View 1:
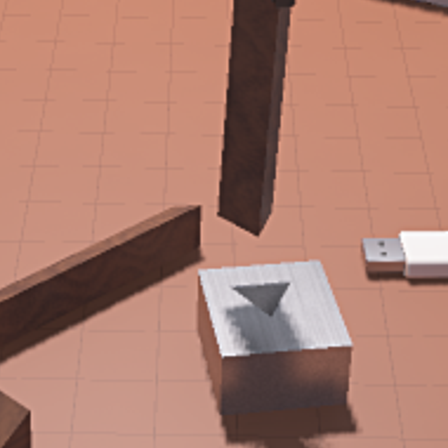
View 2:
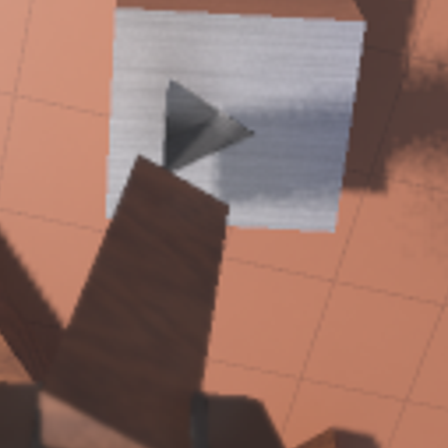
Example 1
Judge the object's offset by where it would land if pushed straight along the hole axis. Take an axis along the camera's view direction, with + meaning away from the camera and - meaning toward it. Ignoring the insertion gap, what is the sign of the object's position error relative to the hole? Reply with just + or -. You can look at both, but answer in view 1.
+

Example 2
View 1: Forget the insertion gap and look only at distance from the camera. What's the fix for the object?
Move it toward the camera.

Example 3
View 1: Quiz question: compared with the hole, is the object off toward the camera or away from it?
Away from it

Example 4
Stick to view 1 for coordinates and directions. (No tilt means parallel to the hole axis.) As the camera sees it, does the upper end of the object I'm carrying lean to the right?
Yes

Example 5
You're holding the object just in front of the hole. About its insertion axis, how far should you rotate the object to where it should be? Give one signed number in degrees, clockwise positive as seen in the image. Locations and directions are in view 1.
+4.7°

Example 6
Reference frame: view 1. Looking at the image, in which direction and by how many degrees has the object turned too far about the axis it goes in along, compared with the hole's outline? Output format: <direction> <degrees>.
counterclockwise 4.7

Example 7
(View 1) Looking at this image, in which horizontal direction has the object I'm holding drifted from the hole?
To the left.

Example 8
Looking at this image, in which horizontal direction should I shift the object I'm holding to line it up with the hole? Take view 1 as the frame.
To the right.

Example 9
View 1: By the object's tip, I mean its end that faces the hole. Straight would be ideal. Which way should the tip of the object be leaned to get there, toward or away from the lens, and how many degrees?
Away from the lens, 6.2°

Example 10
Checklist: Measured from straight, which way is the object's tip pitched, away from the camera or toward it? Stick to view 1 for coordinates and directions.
The tip is pitched 6.2° toward the camera.

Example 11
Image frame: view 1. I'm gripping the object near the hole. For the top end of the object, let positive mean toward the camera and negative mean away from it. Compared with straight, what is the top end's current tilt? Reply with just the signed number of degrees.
-6.2
